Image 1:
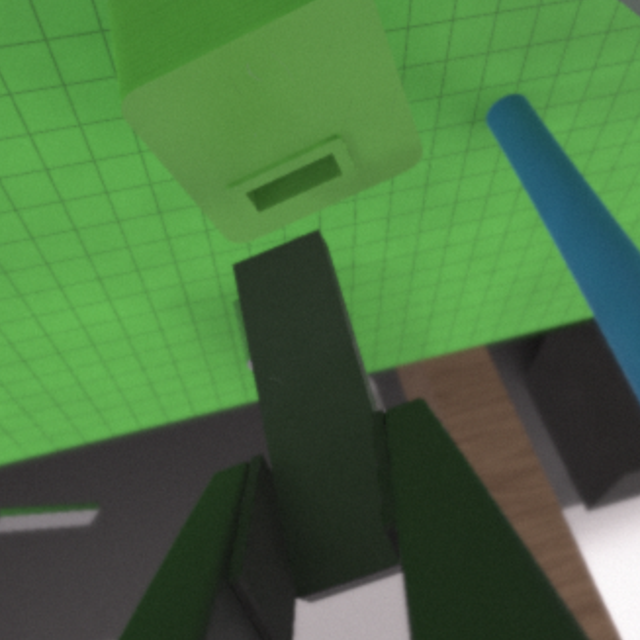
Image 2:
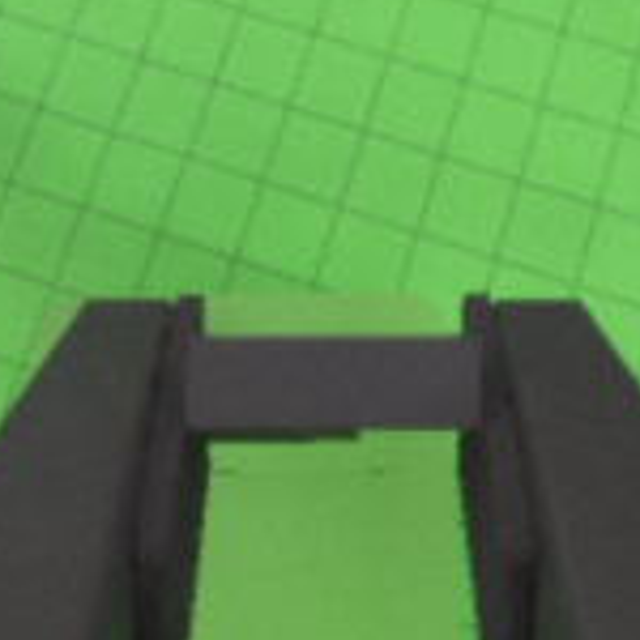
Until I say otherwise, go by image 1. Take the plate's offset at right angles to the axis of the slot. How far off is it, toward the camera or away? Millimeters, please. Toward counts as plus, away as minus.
-1.6 mm
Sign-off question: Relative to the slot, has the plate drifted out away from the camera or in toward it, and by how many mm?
Out away from the camera, 1.6 mm
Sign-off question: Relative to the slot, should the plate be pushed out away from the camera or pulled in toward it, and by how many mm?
In toward the camera, 1.6 mm
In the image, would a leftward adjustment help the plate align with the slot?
No
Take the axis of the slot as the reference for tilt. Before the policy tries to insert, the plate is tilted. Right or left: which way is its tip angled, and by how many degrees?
Right, 2 degrees
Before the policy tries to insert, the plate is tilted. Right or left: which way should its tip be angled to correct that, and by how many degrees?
Left, 2 degrees
